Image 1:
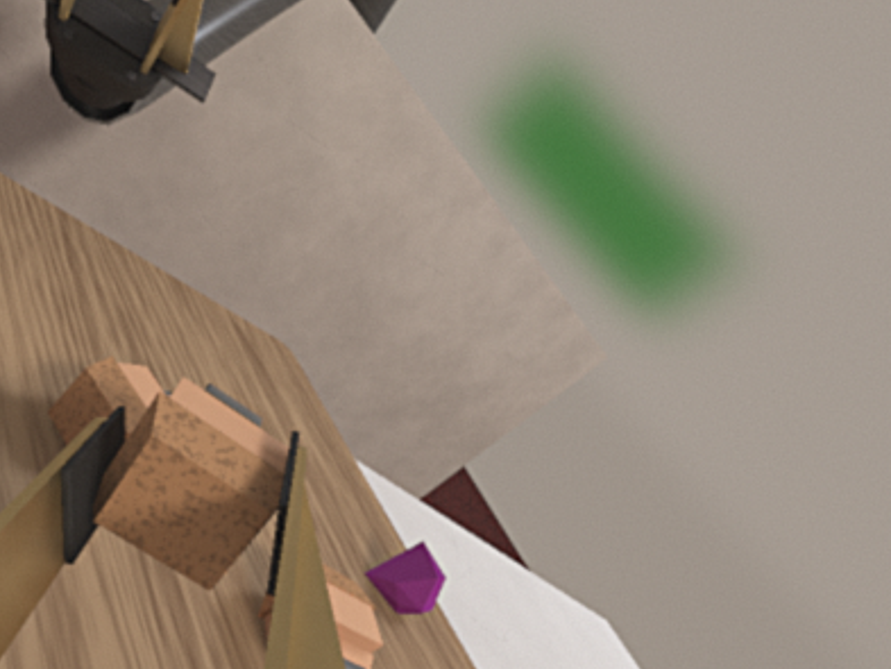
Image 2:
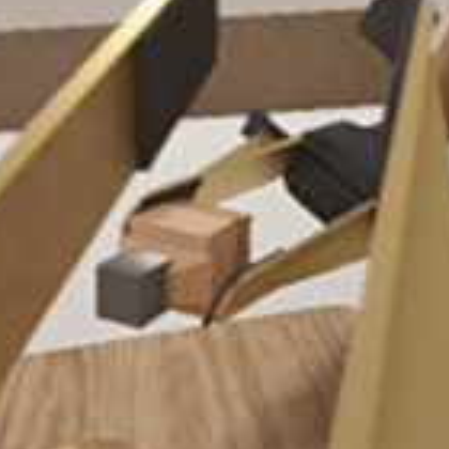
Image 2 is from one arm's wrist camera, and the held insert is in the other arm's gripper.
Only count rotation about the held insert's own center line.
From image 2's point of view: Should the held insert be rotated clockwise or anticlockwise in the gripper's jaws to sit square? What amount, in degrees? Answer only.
28° clockwise
